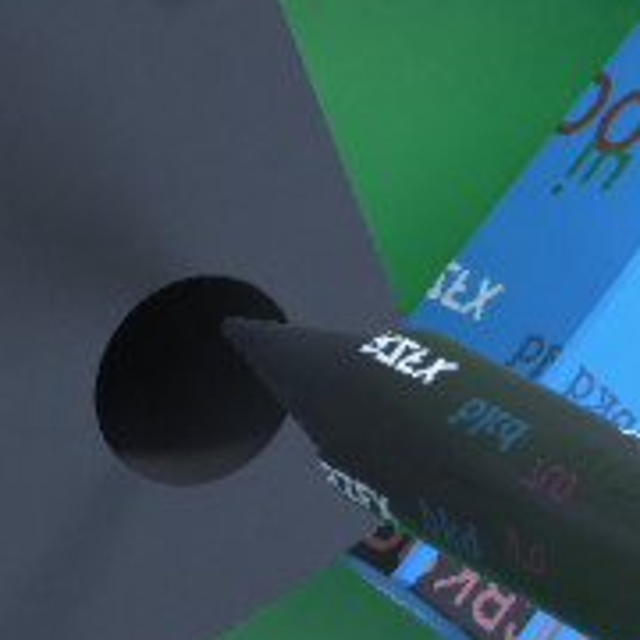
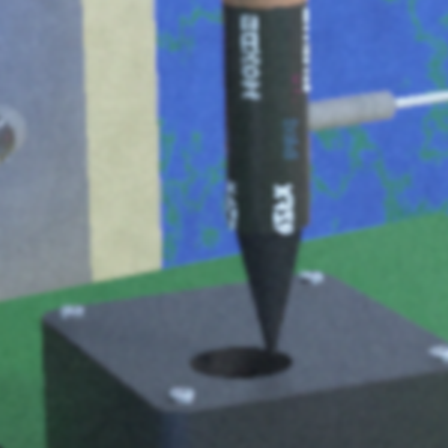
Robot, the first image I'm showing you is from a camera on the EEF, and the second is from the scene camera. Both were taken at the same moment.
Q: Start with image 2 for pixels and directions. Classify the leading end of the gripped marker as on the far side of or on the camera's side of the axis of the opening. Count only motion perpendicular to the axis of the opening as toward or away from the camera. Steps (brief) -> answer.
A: Image 2: leading end at (271, 353), opening at (241, 362)
Image 1: leading end at (228, 326), opening at (200, 382)
Let g be the gap along the axis, d the offset away from image 2's camera, and s the offset to the right in image 2
s ≈ 5.1 mm
In image 2 it looks 1.5 mm out along the axis: 0.95 g + 0.31 d = 1.5
In image 1 it looks -0.4 mm out along the axis: 0.59 g - 0.66 d - 0.47 s = -0.4
Solving: g = 2.0 mm, d = -1.2 mm
=> camera's side
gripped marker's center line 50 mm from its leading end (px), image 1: (635, 546)
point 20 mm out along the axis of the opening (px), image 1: (346, 465)
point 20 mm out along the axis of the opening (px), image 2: (238, 249)
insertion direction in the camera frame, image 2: [0.03, 0.98, 0.21]
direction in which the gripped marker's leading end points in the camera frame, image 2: [0.03, 0.98, 0.21]
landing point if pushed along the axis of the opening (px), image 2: (271, 364)
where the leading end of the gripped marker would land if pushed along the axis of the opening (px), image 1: (214, 318)
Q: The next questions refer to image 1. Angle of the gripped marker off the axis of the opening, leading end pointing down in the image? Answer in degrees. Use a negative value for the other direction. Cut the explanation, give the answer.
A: 0
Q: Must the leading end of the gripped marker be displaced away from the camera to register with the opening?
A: yes
